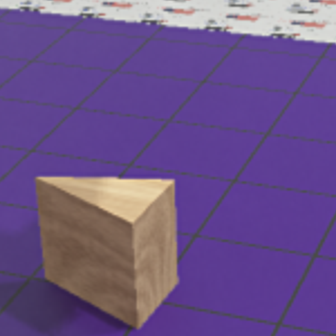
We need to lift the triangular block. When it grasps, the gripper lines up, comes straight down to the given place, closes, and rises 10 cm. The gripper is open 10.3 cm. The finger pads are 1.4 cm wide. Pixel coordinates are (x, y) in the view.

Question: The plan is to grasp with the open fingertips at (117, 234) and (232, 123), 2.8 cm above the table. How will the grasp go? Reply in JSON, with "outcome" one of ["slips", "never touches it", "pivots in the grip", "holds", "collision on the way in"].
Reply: {"outcome": "collision on the way in"}
